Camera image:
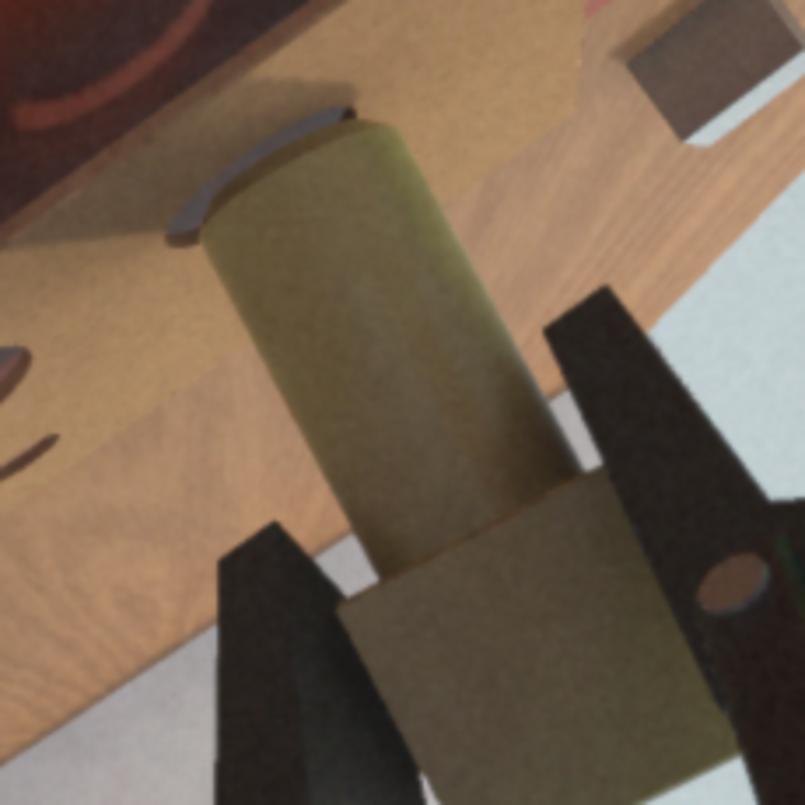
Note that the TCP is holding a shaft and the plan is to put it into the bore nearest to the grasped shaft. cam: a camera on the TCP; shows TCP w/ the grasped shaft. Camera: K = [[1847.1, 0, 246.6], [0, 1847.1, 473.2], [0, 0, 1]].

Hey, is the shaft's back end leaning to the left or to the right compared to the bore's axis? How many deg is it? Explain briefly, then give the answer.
Tip at [289, 168]
50 mm back along its center line: [552, 657]
If it were straight, that would be at [607, 625]
The difference has a component of 64.1 px to the left
At about 11.41 px/mm, that's 64.1 / 11.41 = 5.6 mm
Its back end leans asin(5.6 / 50) = 6° that way, so its tip points to the right
=> 6° left
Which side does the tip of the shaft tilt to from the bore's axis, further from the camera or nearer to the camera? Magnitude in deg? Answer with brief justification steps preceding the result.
If it were straight, the shaft would be seen about 76° from end-on
It's seen about 77° from end-on
Its back end leans 77 - 76 = 1° further from the camera, so its tip points nearer to the camera
=> 1° nearer
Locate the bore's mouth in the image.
[261, 179]
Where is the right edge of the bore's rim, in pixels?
[356, 111]
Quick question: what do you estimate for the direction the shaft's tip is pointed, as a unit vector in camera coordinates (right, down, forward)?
[-0.46, -0.88, 0.09]
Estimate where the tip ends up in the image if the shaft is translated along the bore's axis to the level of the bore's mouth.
[282, 158]
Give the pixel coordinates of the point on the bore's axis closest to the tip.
[267, 189]
